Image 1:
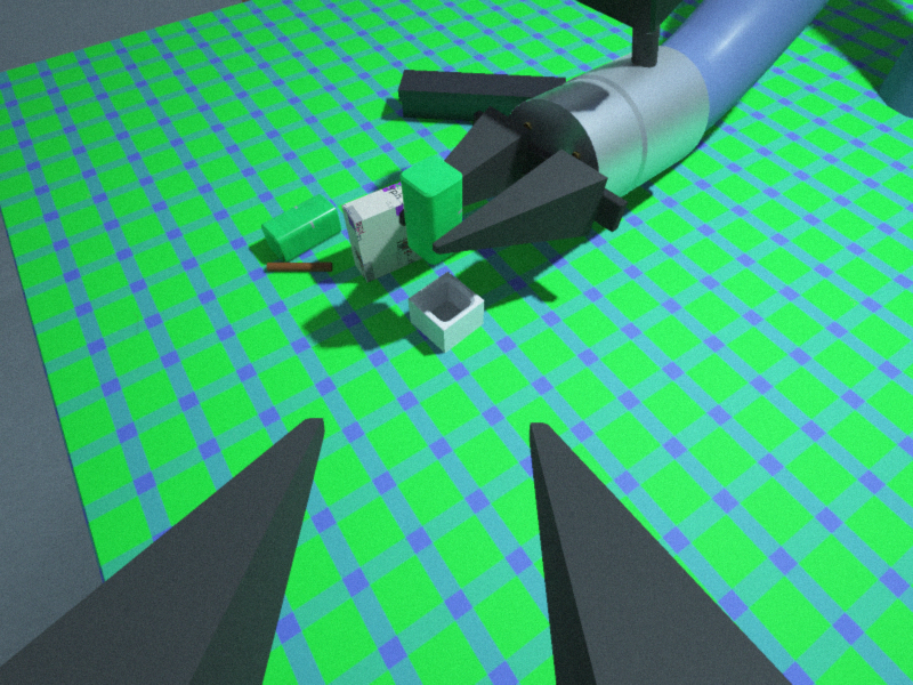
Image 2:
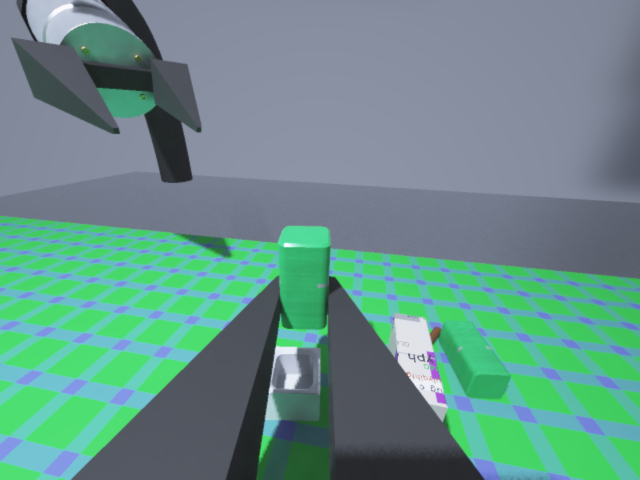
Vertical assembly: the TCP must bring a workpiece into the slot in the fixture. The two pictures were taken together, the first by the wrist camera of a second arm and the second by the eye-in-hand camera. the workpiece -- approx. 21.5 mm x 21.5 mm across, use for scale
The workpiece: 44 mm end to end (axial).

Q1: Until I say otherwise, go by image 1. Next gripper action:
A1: Move the workpiece 3.9 mm right and 4.7 mm closer to the camera. Then guide it straight in.
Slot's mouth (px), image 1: [445, 299]
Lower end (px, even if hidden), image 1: [435, 245]
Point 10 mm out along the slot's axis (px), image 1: [445, 287]
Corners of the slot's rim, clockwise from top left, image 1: [417, 298], [447, 277], [474, 300], [444, 322]
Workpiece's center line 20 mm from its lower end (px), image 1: [433, 215]
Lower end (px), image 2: [304, 315]
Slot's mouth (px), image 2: [293, 367]
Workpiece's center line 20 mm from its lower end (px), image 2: [305, 281]
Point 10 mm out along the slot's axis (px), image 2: [293, 354]
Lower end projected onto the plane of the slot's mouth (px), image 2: [304, 367]
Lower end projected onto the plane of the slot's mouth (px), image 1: [438, 293]

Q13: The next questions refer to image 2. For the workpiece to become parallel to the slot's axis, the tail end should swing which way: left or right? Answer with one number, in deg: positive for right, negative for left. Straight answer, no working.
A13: 0

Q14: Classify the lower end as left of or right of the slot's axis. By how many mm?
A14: 6.1 mm right

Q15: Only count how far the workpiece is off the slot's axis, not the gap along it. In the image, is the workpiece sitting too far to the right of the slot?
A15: Yes
